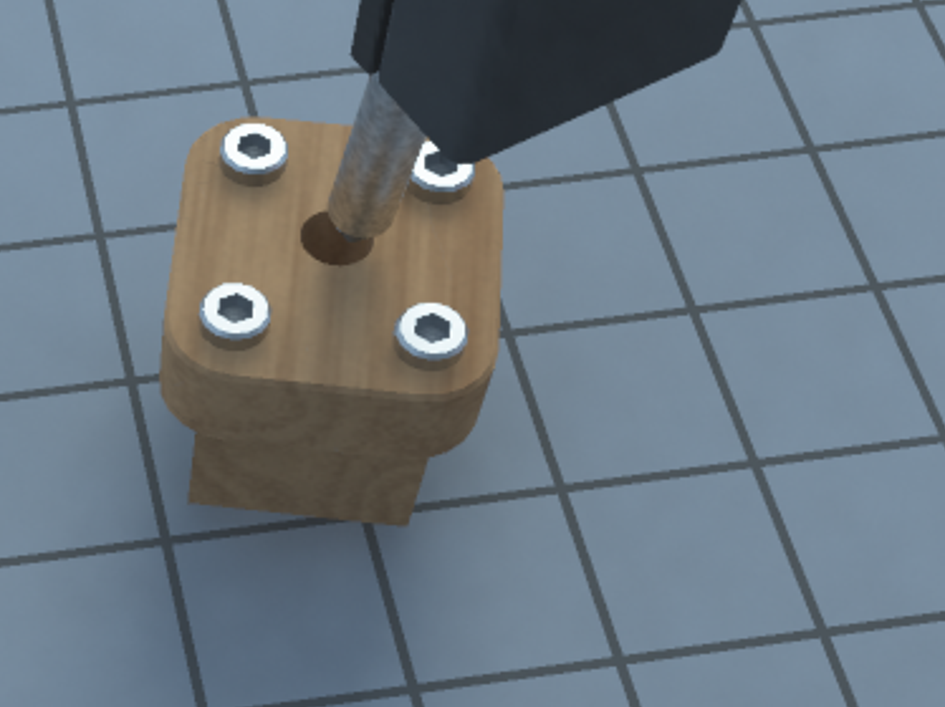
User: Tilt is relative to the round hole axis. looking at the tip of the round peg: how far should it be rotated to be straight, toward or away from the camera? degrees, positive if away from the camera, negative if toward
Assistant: -5°

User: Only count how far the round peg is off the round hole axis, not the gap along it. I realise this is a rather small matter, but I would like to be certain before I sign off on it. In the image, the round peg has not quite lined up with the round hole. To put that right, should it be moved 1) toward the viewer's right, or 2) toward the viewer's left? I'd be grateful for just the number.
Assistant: 2

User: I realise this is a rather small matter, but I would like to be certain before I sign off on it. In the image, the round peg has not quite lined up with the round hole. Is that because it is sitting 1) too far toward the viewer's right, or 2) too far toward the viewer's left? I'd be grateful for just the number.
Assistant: 1

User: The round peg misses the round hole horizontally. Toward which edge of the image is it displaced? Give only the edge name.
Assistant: right

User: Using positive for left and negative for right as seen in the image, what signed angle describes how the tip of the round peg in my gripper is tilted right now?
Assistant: 6°
